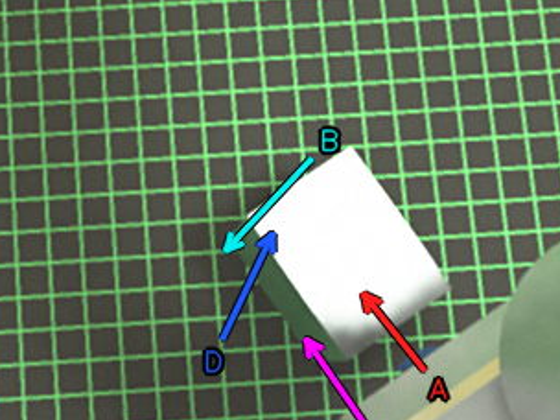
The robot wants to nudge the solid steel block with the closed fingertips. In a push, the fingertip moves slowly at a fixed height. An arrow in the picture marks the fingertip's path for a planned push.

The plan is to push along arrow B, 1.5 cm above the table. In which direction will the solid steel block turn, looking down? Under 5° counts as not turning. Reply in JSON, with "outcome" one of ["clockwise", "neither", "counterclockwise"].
{"outcome": "counterclockwise"}
